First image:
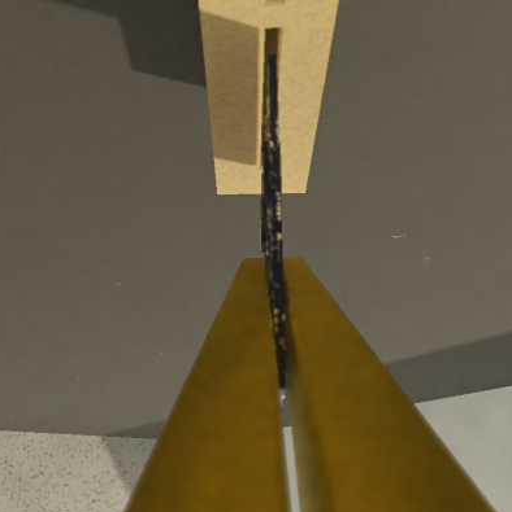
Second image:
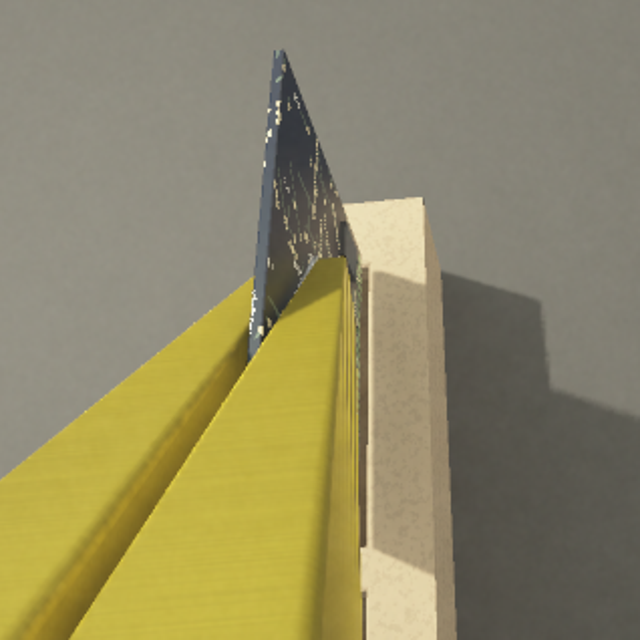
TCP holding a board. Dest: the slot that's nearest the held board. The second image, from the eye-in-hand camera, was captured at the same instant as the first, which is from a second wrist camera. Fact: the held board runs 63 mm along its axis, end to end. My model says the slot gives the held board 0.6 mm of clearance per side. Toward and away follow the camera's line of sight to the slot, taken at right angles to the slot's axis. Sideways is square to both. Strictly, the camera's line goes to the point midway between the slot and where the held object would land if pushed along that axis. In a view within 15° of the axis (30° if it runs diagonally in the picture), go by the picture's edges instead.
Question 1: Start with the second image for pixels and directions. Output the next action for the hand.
It's lined up and straight, so slide it straight in.
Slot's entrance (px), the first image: (268, 110)
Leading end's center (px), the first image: (268, 128)
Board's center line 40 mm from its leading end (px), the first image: (273, 302)
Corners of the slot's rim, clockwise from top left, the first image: (264, 29), (279, 29), (271, 167), (260, 167)
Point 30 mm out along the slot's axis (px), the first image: (271, 236)
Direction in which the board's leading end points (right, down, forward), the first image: [-0.01, -0.96, 0.27]
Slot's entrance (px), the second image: (360, 393)
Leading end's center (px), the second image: (355, 382)
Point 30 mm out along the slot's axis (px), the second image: (326, 325)
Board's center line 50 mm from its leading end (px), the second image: (289, 248)
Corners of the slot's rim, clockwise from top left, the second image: (355, 266), (368, 265), (366, 545), (350, 547)
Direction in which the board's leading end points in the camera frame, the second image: [0.08, 0.58, 0.81]
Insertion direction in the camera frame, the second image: [0.08, 0.57, 0.82]
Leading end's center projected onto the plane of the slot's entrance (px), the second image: (360, 391)
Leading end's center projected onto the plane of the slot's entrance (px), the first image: (268, 111)
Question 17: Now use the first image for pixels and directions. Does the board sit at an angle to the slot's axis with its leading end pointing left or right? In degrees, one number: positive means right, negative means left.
0
